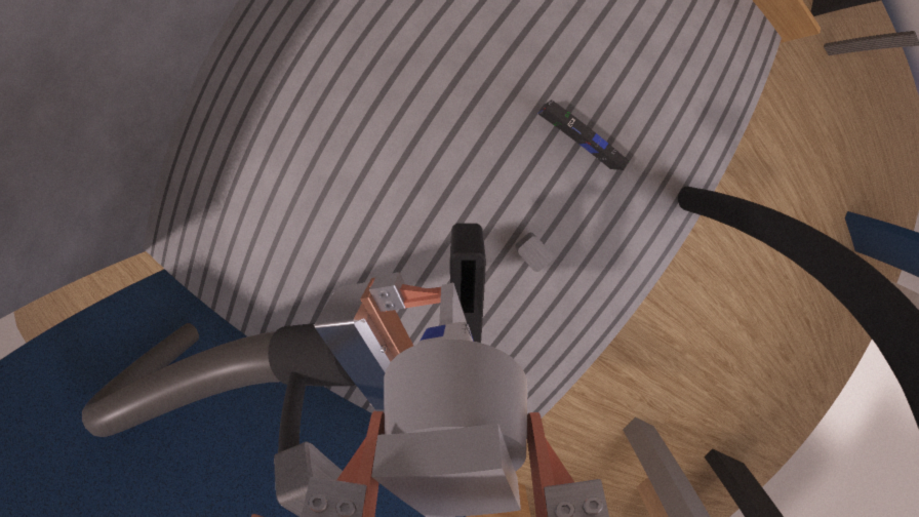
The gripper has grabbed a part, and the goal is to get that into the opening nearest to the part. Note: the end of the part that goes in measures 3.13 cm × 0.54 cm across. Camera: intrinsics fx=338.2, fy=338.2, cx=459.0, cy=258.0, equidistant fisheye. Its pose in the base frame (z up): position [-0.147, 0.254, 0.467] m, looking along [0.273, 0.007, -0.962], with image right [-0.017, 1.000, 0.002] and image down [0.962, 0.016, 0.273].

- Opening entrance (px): (467, 288)

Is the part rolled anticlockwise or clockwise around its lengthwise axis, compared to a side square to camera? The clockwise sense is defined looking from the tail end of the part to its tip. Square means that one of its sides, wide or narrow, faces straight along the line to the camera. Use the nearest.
Anticlockwise

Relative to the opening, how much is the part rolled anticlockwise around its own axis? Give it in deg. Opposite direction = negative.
+14

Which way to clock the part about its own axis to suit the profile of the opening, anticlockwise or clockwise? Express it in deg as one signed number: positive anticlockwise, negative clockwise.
-14

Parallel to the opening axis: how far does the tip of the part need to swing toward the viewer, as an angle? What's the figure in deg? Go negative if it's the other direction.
0
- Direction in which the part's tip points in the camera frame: [-0.01, -0.54, 0.84]
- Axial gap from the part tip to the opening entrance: 13.8 mm

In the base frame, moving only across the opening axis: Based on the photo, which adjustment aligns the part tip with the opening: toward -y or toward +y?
+y

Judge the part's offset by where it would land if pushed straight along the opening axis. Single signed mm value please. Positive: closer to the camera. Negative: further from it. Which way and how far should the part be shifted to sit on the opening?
1.2

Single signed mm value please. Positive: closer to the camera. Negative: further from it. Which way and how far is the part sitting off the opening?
-1.2
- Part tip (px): (456, 308)

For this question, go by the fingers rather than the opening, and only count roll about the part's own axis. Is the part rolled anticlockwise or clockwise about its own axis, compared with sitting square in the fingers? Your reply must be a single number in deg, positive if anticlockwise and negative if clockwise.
+14
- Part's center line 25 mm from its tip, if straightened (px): (455, 348)
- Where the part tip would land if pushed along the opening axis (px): (456, 290)

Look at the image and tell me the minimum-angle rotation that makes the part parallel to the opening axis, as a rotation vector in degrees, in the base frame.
[1, 0, 0]
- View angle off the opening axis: 38°

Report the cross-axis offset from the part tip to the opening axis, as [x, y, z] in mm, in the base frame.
[-1.3, 5.6, 0.4]

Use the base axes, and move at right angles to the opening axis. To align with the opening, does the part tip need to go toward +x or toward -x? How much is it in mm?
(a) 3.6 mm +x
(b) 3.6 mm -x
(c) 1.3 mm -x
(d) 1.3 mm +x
c
